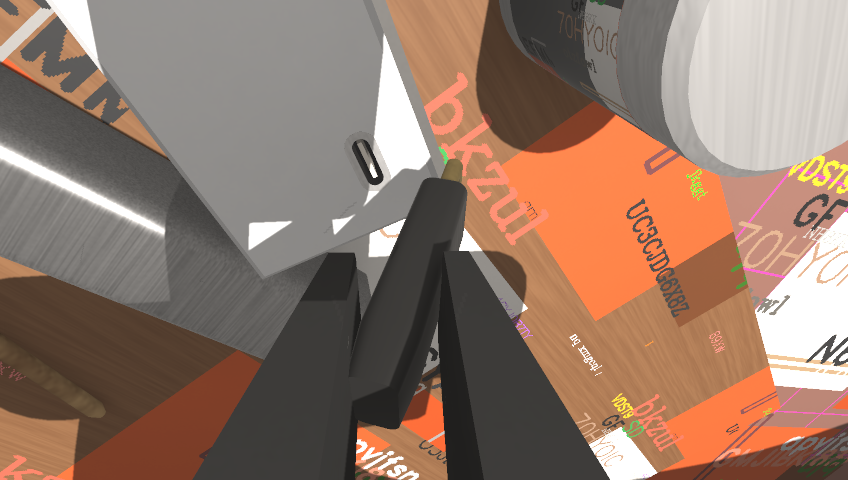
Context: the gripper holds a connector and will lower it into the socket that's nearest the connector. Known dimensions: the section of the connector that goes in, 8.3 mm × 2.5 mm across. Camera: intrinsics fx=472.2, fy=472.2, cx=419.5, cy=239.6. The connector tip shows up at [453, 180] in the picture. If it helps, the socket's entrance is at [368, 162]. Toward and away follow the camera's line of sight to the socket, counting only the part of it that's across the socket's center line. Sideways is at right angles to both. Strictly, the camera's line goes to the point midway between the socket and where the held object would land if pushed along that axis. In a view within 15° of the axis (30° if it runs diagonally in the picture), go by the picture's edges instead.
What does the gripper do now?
Swing the connector's rear end 29 deg right, pivoting on its tip. Roll it 20 deg counterclockwise, as seen from its rear end. Move the connector 11.1 mm left and 5.0 mm closer to the camera. Then push it straight in.
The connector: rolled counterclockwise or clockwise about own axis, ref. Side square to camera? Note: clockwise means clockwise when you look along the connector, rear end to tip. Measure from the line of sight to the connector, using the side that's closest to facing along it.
Counterclockwise
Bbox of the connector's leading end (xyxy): [445, 157, 463, 201]
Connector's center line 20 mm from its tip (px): [419, 274]
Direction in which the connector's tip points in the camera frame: [0.26, -0.67, 0.70]
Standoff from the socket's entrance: 7.4 mm
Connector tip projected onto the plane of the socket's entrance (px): [441, 159]
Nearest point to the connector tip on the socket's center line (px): [374, 184]
